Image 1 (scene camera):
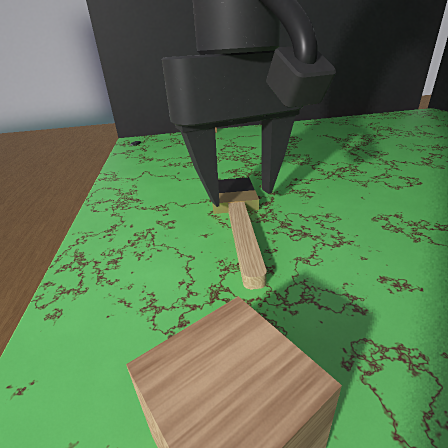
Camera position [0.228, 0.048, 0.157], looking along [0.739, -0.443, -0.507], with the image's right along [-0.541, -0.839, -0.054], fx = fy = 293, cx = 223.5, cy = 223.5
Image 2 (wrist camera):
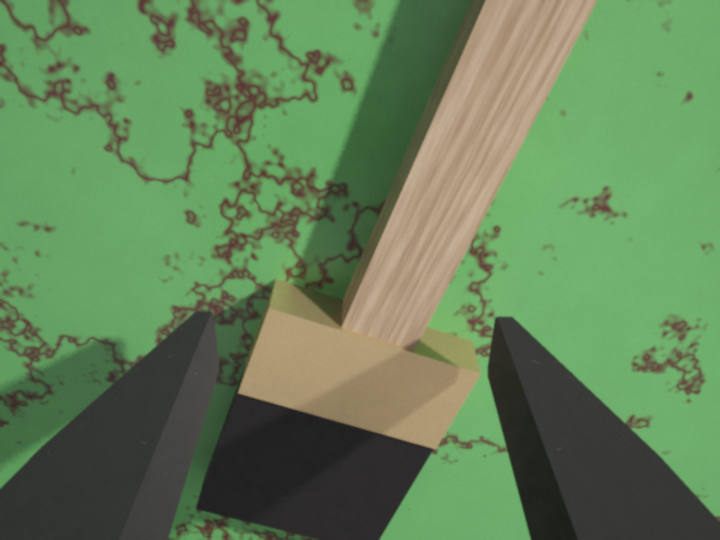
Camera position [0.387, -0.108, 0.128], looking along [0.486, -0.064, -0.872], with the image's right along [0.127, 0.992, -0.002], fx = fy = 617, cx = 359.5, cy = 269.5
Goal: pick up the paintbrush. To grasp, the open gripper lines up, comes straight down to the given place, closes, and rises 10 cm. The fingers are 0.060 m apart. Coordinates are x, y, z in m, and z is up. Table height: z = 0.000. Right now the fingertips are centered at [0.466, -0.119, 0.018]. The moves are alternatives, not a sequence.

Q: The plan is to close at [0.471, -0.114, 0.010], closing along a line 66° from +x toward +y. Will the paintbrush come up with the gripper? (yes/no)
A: yes

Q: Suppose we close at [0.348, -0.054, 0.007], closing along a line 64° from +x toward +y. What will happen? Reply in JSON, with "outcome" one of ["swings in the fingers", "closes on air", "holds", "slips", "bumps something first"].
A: {"outcome": "closes on air"}

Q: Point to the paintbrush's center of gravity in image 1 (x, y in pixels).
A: [236, 208]
